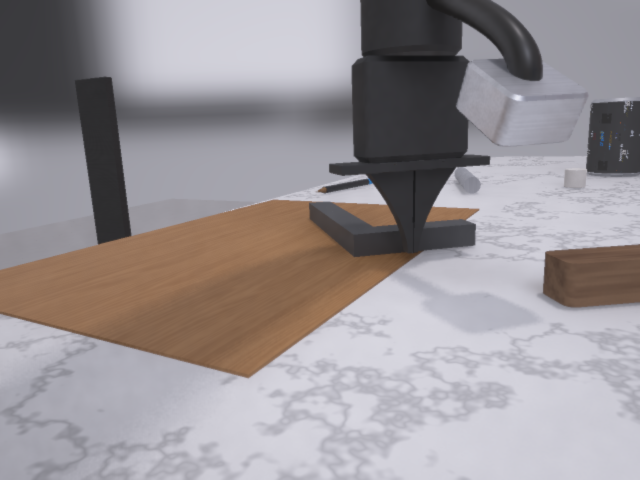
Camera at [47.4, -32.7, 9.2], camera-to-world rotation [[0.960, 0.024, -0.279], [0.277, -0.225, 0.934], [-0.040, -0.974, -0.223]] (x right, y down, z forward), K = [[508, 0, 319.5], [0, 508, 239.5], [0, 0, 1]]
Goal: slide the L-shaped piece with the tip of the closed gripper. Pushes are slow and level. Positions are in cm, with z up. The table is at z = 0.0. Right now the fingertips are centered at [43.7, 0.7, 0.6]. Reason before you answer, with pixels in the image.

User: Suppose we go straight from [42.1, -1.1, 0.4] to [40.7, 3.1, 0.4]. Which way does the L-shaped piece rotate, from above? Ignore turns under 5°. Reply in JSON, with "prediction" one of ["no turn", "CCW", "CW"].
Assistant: Center of mass: [363, 227]
Path: [382, 259] to [372, 243]
Looking along the push, its line passes 0.1 cm right of the center of mass.
That leaves almost no lever to turn it.
Answer: {"prediction": "no turn"}
